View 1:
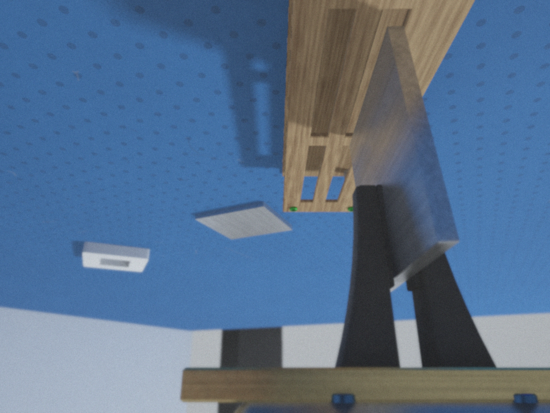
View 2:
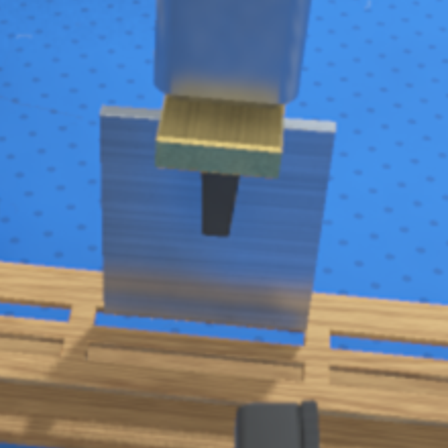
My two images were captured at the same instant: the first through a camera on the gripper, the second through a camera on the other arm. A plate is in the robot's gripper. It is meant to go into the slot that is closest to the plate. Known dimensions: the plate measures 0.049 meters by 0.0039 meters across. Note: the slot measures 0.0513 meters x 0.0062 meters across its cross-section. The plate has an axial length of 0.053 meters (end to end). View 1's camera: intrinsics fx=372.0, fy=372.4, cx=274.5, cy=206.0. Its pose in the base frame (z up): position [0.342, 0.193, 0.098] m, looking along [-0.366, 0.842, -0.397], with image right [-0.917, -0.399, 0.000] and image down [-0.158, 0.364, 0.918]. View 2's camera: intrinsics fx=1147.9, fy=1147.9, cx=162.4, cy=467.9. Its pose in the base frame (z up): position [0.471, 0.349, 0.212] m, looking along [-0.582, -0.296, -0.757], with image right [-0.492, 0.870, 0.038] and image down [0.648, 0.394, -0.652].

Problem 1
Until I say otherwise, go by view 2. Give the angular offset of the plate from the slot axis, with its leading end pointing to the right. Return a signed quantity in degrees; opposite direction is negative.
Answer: 1
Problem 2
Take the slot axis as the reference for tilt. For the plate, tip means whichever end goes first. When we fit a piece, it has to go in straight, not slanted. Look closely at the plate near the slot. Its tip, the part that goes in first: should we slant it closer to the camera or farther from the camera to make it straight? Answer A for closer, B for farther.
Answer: B
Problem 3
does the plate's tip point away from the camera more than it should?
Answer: no
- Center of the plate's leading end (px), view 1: (370, 97)
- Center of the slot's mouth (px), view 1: (370, 87)
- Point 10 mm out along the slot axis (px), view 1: (374, 115)
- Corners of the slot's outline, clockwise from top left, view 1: (383, 9), (410, 9), (362, 137), (344, 137)
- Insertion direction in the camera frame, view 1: [0.00, -0.92, 0.40]
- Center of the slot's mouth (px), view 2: (199, 325)
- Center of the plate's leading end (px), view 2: (205, 318)
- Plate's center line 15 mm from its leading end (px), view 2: (208, 267)
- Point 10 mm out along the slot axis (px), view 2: (201, 294)
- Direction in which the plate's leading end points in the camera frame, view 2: [-0.02, 0.68, 0.73]
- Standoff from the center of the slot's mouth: 0.26 cm
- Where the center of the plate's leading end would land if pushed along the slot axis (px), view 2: (204, 326)
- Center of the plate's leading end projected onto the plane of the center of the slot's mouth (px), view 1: (370, 90)
